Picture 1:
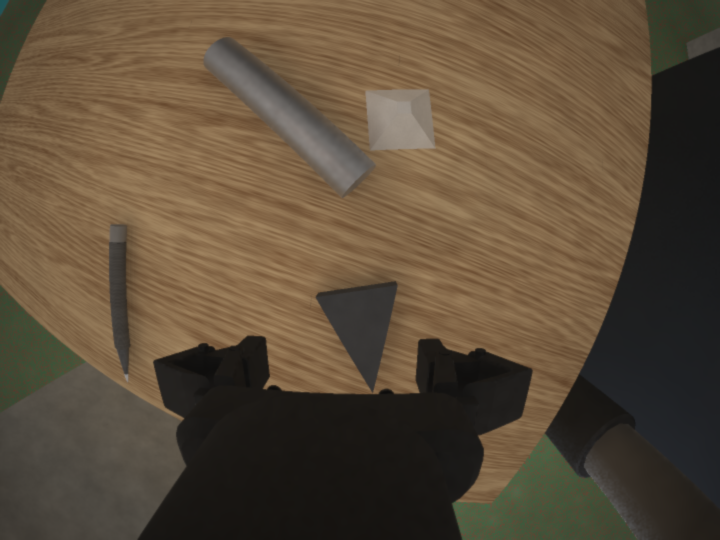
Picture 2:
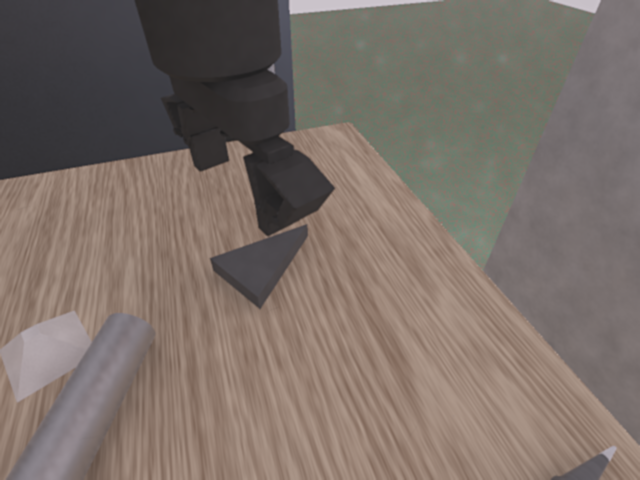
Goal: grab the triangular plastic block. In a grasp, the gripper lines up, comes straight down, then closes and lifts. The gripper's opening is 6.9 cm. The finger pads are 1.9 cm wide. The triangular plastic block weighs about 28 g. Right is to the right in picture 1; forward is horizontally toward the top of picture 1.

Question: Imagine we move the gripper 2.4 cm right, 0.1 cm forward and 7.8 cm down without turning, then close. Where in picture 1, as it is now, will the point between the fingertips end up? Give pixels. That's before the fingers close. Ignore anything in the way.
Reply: [383, 311]

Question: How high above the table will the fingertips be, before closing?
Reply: 0.7 cm

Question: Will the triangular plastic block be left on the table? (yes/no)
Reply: yes

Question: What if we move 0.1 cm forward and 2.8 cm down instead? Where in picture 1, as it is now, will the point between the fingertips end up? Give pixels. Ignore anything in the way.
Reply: [344, 336]

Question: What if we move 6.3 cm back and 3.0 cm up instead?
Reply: [340, 501]

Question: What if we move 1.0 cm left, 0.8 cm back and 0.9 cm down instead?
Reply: [322, 367]
